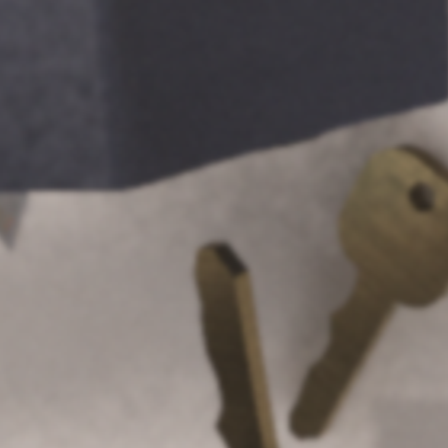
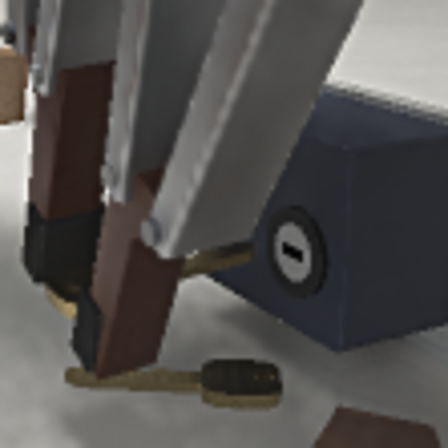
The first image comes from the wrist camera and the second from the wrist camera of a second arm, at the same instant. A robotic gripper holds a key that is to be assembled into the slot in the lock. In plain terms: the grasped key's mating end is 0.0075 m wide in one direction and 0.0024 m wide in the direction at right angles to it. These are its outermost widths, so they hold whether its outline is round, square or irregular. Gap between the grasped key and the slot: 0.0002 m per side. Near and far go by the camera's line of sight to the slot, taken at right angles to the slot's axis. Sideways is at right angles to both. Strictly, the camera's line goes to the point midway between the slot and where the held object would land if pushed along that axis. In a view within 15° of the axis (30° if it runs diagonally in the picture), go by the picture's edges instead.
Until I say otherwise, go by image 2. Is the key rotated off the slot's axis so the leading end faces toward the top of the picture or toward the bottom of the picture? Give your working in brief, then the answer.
Leading end at (252, 248)
30 mm back along its center line: (137, 278)
If it were straight, that would be at (138, 270)
The difference has a component of 7.8 px toward the bottom of the picture
At about 4.62 px/mm, that's 7.8 / 4.62 = 1.7 mm
Its tail end leans asin(1.7 / 30) = 3° that way, so its leading end points toward the top of the picture
Answer: up

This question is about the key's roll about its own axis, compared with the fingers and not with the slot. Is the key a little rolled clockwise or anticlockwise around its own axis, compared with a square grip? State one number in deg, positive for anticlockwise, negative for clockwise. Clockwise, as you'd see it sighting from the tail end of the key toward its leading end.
24

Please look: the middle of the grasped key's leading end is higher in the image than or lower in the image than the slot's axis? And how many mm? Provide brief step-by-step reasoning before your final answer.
Leading end at (252, 248), slot at (292, 252)
Gap along the axis ≈ 10.8 mm
Pushed straight in, it lands at (290, 240)
Its miss has a component of 11.6 px toward the top of the picture
Scale that way ≈ 4.31 px/mm
Offset = 11.6 / 4.31 = 2.7 mm
Answer: higher, 2.7 mm

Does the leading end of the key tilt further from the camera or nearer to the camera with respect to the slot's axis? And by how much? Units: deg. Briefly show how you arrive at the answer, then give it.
Leading end at (252, 248)
30 mm back along its center line: (137, 278)
If it were straight, that would be at (138, 270)
The difference has a component of 2.5 px further from the camera
At about 2.1 px/mm, that's 2.5 / 2.1 = 1.2 mm
Its tail end leans asin(1.2 / 30) = 2° that way, so its leading end points nearer to the camera
Answer: nearer, 2°
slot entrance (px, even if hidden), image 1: (225, 141)
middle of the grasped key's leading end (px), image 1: (212, 245)
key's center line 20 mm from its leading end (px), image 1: (241, 410)
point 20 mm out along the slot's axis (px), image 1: (244, 319)
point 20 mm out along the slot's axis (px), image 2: (220, 266)
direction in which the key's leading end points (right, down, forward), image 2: [0.89, -0.20, 0.40]
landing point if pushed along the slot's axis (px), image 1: (201, 146)
